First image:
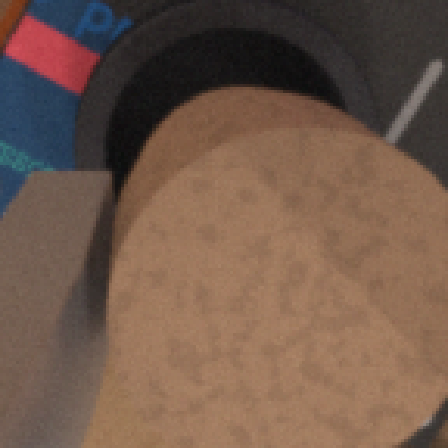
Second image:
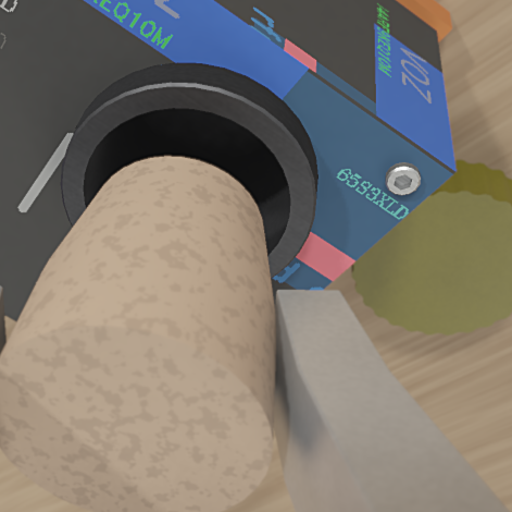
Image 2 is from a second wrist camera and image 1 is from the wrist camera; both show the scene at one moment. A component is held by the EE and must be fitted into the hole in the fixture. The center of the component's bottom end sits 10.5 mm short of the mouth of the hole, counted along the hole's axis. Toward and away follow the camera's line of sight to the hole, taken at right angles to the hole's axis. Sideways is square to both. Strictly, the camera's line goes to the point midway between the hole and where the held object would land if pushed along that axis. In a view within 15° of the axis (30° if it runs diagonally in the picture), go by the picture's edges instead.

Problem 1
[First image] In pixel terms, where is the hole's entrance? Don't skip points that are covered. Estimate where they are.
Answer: [231, 154]
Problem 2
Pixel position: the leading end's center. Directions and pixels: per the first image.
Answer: [240, 190]
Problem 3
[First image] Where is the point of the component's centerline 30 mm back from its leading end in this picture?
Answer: [280, 275]
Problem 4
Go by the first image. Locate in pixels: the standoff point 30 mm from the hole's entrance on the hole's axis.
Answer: [266, 223]
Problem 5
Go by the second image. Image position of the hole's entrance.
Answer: [184, 202]
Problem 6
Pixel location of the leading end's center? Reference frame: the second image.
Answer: [176, 231]
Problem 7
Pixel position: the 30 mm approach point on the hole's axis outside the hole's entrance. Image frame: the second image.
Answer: [152, 329]
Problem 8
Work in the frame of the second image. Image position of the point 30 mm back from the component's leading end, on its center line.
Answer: [140, 375]
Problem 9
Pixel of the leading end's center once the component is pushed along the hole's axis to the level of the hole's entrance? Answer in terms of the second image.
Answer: [186, 191]
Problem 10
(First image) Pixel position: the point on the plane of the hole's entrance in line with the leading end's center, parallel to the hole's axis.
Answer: [229, 169]
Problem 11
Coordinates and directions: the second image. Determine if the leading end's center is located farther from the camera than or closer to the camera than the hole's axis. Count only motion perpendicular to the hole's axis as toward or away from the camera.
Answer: Closer
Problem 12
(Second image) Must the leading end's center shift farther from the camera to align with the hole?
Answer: Yes
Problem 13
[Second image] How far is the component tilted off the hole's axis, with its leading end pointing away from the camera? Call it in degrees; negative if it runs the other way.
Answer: 0.0
